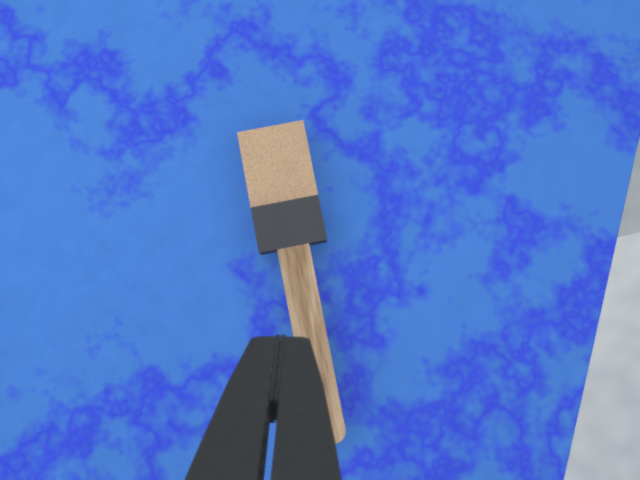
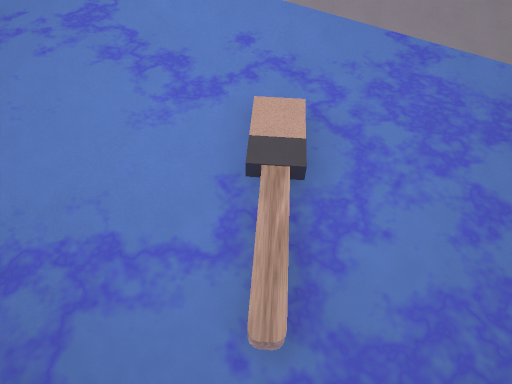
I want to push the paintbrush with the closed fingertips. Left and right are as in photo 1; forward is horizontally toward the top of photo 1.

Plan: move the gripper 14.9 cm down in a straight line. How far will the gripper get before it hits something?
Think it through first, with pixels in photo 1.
Path of the gripper's tip: (281, 345) to (300, 322)
Height above the table: 13.6 cm to -1.2 cm
After 12.2 cm, a finger hits the paintbrush at (299, 329).
Answer: About 12.2 cm
